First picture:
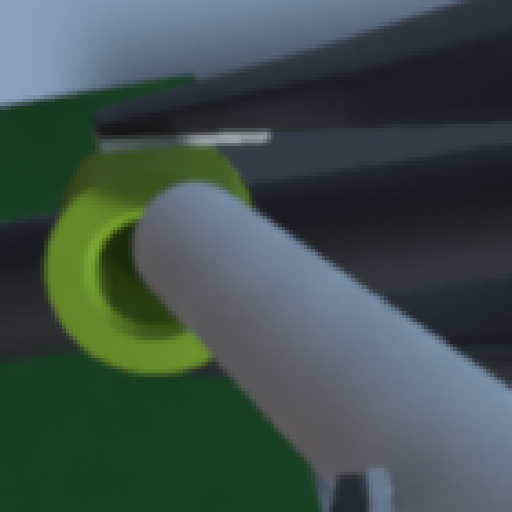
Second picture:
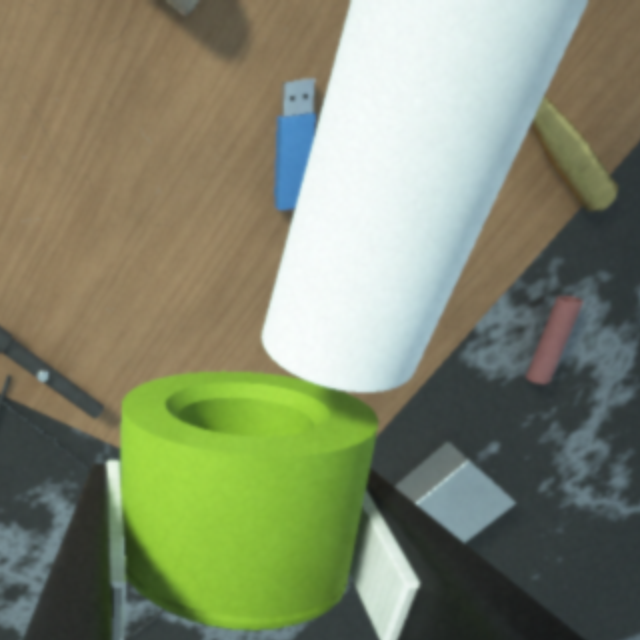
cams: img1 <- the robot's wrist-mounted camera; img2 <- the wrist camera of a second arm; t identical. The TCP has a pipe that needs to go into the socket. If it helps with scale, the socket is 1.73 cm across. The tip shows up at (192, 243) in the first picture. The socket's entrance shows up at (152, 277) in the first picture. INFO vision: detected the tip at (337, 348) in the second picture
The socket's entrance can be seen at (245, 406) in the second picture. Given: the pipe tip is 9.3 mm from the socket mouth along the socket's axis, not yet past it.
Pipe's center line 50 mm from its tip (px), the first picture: (327, 362)
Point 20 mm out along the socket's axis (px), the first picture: (147, 330)
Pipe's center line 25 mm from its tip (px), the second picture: (427, 99)
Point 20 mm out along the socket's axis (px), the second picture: (262, 241)
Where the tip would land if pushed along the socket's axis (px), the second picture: (325, 424)
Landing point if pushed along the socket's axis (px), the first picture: (192, 222)

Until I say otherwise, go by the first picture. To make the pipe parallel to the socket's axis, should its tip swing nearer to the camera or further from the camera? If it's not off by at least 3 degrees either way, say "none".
Nearer

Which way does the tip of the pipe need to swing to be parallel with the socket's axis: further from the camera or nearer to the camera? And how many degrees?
Nearer, 6 degrees

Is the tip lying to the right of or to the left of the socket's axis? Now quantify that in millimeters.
Right, 5 mm

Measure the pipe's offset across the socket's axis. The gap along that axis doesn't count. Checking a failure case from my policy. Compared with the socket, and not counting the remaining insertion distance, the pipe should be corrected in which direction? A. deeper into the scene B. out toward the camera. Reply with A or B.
A

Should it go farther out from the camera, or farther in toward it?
Farther out from the camera, 9 mm.

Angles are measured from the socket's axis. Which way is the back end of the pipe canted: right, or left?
It's canted right.

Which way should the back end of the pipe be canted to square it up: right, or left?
It should be canted left.

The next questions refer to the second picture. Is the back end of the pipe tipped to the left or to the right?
right

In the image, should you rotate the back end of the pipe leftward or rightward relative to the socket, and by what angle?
Leftward, 9°
